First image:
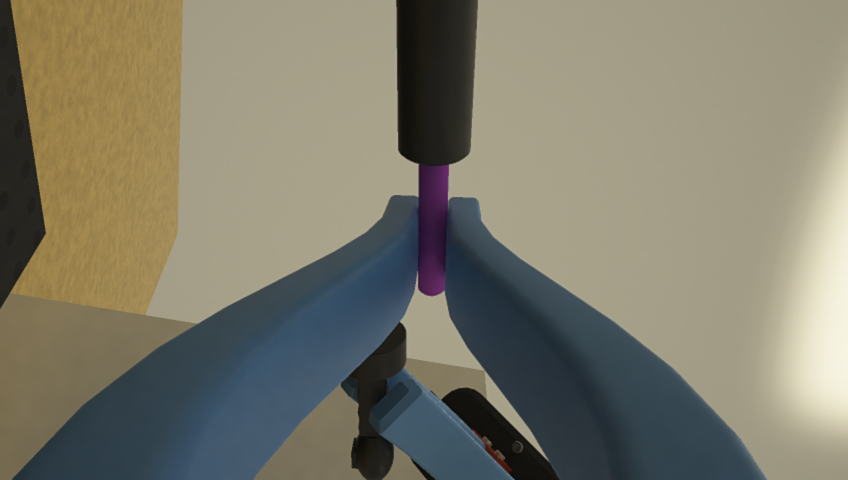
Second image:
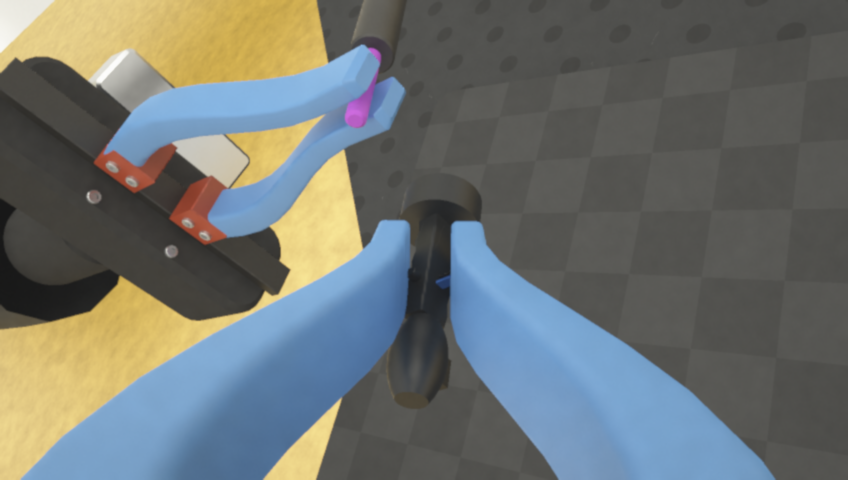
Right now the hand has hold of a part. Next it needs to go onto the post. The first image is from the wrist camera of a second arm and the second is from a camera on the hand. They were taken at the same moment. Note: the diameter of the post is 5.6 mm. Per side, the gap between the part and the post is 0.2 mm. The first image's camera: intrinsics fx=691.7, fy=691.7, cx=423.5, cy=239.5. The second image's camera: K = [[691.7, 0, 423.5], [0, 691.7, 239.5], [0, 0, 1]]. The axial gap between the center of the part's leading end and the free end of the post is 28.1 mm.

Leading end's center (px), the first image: [372, 332]
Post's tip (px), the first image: [431, 290]
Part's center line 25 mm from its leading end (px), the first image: [373, 407]
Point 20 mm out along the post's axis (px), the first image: [430, 362]
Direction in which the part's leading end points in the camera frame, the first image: [0.02, -0.88, -0.48]
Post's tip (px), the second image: [355, 120]
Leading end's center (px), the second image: [443, 201]
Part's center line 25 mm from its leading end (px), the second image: [429, 288]
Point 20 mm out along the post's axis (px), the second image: [342, 171]
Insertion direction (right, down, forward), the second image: [0.08, -0.71, 0.70]
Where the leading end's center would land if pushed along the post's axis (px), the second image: [449, 126]
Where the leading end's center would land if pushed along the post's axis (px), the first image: [368, 239]
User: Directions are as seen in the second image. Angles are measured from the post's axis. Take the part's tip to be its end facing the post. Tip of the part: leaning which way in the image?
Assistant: Right
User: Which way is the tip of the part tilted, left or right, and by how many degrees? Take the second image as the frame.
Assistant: Right, 2 degrees
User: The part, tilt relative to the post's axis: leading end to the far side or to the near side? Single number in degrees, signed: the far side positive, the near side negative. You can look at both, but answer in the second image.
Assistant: -3
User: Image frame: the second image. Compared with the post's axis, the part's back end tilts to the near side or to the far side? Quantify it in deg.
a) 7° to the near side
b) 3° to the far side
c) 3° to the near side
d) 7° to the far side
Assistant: b
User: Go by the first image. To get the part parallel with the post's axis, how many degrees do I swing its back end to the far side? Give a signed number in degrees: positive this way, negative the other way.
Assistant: +4
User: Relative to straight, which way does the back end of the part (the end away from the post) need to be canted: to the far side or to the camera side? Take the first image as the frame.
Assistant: Far side
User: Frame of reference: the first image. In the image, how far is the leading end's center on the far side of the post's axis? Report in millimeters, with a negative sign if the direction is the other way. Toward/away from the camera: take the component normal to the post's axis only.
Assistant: +20
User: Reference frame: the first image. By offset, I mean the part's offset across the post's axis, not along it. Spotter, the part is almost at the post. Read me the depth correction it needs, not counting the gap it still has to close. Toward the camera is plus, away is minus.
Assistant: +20 mm
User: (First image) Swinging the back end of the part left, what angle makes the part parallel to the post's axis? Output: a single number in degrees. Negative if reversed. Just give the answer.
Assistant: -1
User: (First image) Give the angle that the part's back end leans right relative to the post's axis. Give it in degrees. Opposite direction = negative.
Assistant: -1
